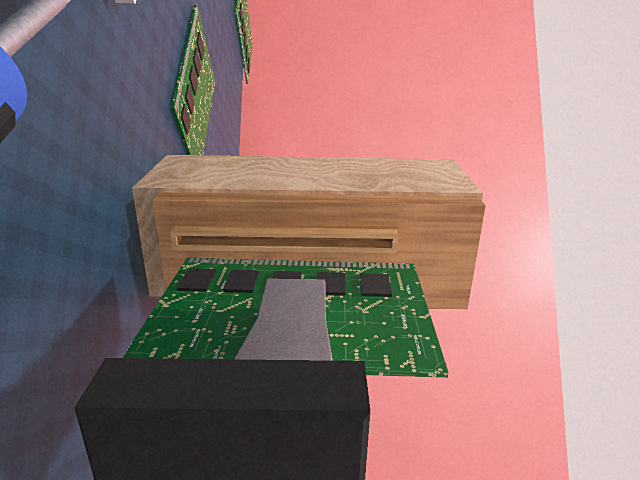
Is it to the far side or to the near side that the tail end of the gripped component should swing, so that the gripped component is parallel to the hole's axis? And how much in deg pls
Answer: 1 degree to the far side
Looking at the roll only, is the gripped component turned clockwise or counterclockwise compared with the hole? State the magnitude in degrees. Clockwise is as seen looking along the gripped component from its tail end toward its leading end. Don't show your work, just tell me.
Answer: 0 degrees
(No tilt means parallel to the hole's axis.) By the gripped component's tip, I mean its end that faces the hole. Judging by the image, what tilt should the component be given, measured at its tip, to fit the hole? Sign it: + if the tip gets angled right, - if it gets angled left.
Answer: -2°
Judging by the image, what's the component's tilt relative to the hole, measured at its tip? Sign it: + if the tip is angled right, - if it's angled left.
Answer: 2°
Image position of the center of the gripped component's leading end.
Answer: [300, 262]
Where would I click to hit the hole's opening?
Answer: [284, 242]
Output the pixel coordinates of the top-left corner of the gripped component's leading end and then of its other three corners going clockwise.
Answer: [192, 257], [408, 263], [408, 267], [192, 261]
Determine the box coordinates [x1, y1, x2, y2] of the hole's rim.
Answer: [176, 236, 392, 248]
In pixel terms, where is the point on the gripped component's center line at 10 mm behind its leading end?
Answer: [297, 276]
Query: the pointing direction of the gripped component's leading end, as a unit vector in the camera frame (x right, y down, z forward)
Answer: [0.03, -0.40, 0.92]
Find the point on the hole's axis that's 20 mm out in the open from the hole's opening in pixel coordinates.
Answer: [280, 268]
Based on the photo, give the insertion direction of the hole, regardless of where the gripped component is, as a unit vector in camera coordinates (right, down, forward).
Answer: [0.00, -0.43, 0.90]
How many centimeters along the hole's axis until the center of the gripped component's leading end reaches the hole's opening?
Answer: 1.57 cm
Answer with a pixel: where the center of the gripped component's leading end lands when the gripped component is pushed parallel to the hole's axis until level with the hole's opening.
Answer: [301, 242]
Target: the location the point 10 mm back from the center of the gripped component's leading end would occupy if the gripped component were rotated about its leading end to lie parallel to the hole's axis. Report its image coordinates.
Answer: [298, 277]
